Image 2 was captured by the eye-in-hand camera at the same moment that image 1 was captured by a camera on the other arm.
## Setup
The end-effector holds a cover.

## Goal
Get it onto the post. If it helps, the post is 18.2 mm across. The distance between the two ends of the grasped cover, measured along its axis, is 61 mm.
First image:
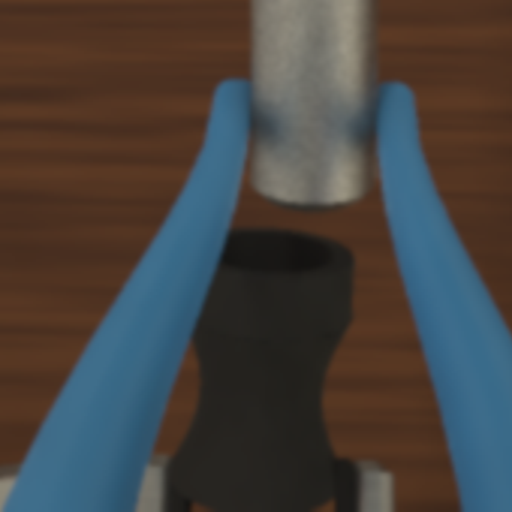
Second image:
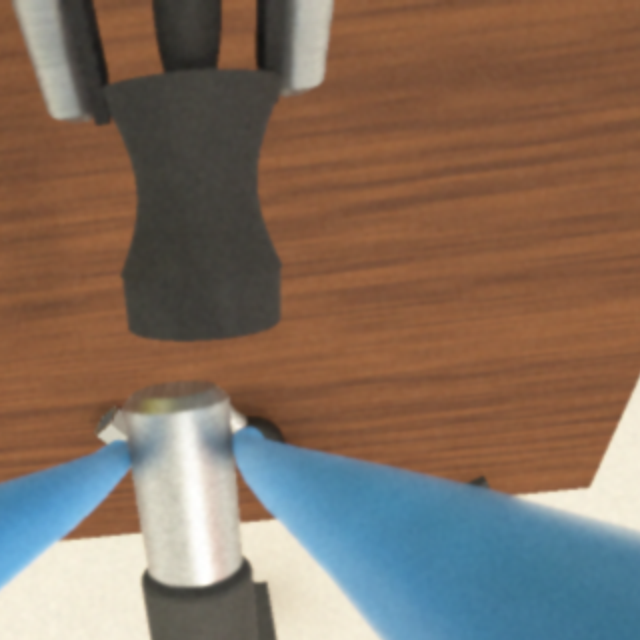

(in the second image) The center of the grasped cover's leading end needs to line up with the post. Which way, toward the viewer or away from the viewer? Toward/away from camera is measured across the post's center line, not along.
Toward
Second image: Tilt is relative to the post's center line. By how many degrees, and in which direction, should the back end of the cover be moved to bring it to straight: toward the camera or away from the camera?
7°, away from the camera
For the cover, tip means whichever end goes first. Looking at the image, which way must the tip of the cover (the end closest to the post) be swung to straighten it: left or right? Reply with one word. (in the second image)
right
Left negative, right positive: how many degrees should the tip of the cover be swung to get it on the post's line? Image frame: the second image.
2°
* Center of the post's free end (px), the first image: [312, 193]
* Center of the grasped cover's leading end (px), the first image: [270, 251]
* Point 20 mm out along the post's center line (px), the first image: [310, 327]
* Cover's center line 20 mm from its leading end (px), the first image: [261, 388]
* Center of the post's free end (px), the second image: [173, 389]
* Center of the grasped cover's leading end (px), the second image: [204, 323]
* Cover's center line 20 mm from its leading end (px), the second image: [196, 186]
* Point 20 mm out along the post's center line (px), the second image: [158, 261]
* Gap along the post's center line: 9.8 mm
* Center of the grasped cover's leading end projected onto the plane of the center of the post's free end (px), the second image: [210, 382]
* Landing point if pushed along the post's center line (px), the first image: [270, 186]
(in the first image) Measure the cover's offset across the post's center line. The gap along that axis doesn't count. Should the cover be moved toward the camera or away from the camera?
toward the camera
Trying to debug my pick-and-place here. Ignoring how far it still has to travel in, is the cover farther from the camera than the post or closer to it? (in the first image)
Farther
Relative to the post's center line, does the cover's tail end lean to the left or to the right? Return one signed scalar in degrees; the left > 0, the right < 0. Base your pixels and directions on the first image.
+3
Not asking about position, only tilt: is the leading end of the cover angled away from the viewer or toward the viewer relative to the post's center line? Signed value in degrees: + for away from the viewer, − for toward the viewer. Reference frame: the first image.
+6
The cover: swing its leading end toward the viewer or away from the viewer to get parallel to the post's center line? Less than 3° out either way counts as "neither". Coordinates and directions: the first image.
Toward
